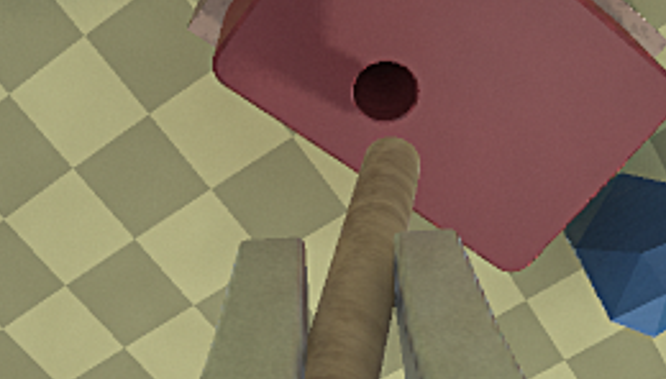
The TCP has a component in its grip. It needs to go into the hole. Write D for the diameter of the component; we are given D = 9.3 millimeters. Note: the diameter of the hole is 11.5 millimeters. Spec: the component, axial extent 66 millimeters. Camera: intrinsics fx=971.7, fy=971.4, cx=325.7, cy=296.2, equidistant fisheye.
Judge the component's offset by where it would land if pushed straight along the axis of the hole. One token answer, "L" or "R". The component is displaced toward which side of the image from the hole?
L

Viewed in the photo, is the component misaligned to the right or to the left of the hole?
Left

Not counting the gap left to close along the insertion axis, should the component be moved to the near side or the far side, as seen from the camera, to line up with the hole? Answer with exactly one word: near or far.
near

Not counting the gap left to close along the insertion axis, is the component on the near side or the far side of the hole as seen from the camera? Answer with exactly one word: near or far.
far

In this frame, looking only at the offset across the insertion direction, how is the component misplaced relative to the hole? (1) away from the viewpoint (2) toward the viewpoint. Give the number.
1

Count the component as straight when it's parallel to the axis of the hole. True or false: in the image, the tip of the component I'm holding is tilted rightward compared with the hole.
True

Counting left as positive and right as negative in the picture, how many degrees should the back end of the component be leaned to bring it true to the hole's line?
-11°
